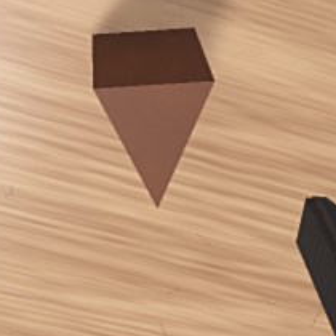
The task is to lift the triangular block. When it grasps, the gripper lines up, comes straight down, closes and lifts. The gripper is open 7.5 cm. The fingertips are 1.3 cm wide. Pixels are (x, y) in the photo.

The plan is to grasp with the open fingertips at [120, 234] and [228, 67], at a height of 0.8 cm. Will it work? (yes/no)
no
